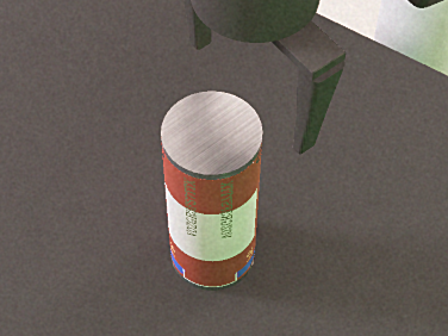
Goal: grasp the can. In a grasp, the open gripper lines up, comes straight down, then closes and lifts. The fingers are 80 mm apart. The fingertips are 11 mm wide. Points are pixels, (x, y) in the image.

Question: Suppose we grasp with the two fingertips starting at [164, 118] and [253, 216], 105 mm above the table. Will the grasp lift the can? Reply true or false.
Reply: true
